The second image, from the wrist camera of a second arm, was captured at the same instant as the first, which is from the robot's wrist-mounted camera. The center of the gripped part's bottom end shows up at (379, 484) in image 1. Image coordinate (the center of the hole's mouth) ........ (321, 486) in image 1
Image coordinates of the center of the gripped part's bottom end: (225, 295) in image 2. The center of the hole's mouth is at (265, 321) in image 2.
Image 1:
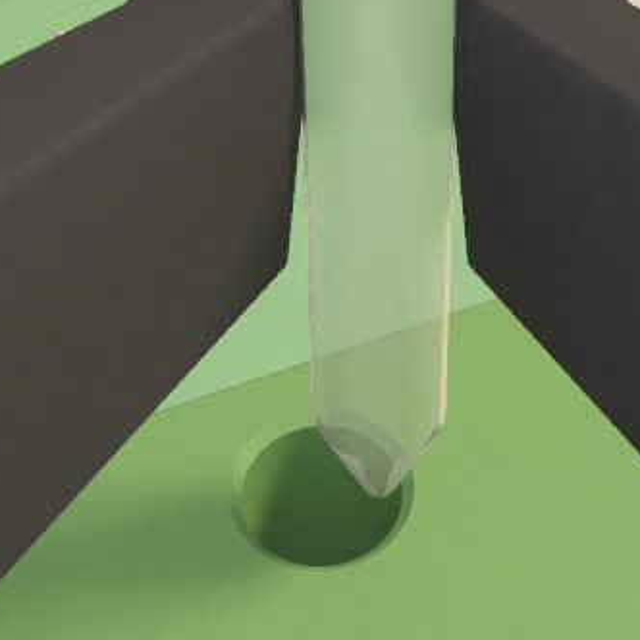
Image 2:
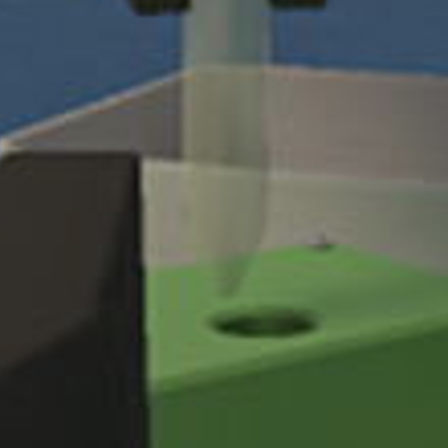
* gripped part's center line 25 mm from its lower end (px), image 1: (378, 295)
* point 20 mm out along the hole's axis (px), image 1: (316, 354)
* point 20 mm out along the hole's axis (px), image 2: (264, 191)
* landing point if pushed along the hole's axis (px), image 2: (225, 320)
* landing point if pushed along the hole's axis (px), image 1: (379, 508)
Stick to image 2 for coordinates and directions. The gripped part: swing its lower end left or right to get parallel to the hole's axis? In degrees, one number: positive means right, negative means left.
+1
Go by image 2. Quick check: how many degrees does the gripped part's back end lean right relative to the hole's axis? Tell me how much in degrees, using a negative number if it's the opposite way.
+1
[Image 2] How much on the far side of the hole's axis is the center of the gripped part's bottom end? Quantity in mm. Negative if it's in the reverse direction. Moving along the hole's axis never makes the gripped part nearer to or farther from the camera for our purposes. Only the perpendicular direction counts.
+1.0
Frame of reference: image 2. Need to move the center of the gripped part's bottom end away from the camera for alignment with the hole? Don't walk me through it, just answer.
no
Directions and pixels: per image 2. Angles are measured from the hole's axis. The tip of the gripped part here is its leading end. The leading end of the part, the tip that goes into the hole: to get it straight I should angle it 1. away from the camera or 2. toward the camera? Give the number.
2
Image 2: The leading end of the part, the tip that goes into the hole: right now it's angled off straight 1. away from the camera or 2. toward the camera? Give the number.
1
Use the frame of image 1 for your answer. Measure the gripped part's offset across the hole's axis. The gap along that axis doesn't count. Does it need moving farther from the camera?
Yes.
